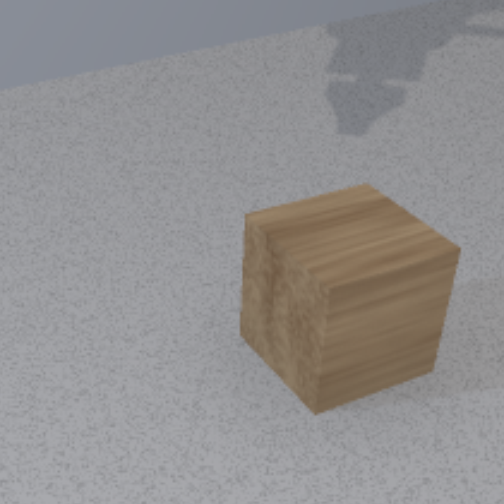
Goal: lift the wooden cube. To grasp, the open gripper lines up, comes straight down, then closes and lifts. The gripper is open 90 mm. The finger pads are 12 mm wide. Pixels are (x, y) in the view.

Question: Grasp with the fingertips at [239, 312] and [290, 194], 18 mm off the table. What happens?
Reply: A finger catches its edge, and pushes it aside.
